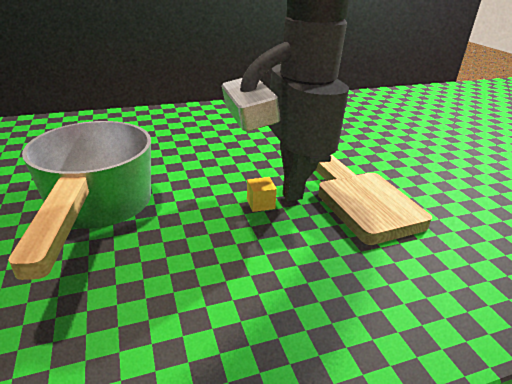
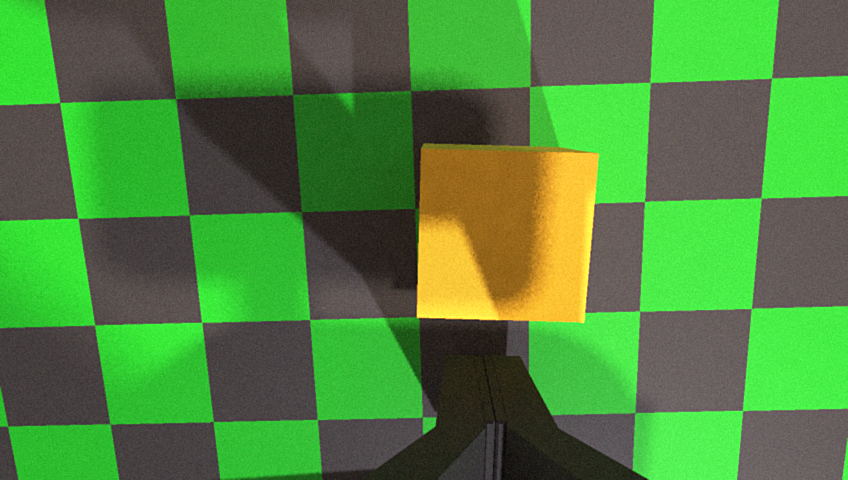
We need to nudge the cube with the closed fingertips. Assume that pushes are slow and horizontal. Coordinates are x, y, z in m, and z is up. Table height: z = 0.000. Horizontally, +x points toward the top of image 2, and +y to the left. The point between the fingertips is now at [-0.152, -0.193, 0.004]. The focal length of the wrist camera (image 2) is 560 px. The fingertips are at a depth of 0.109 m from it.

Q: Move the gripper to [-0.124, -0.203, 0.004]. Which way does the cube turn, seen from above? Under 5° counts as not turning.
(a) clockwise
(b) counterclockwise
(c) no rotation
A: b
